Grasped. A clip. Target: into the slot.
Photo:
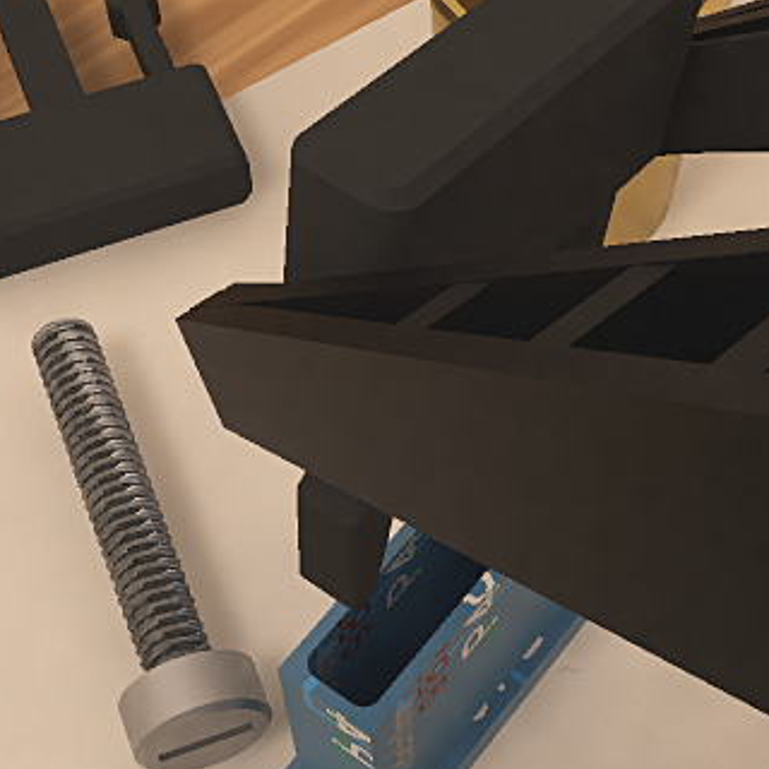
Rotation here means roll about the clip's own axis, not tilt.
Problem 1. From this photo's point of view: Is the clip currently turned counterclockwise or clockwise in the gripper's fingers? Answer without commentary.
Counterclockwise

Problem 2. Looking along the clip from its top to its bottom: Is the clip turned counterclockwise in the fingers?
Yes

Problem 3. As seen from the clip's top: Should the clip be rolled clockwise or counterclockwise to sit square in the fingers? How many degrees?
6° clockwise

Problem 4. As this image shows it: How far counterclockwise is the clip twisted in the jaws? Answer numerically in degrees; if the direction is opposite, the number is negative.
6
